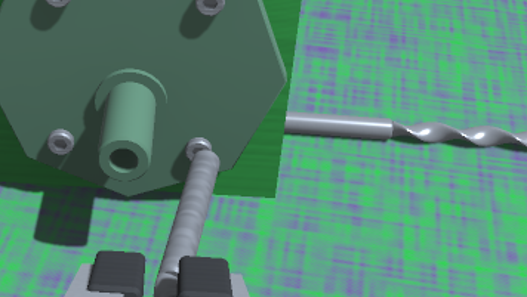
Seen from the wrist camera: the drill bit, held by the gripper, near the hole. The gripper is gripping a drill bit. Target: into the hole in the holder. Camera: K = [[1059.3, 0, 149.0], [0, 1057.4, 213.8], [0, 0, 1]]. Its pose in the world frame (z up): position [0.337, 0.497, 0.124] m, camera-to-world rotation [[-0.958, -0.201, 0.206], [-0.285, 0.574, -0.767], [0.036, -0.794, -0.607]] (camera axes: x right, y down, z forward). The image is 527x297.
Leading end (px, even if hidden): [206, 160]
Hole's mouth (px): [123, 160]
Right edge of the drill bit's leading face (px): [217, 162]
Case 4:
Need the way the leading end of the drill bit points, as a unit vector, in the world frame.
[0.10, -0.99, -0.05]
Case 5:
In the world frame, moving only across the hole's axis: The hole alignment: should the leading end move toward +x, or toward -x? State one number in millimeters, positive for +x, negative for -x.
13.0
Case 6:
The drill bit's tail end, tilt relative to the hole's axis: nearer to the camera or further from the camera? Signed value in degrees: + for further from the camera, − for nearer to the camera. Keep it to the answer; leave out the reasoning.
-3
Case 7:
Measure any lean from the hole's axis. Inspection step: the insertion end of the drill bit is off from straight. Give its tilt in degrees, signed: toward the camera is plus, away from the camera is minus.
-3°
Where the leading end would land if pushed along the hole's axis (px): [207, 125]
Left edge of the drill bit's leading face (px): [195, 159]
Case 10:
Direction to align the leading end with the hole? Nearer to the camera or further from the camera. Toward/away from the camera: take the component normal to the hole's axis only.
Further
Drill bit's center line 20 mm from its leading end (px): [185, 233]
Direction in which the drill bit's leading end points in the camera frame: [0.19, -0.55, 0.81]
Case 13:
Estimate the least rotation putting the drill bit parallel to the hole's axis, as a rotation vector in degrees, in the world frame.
[-3, -1, 8]
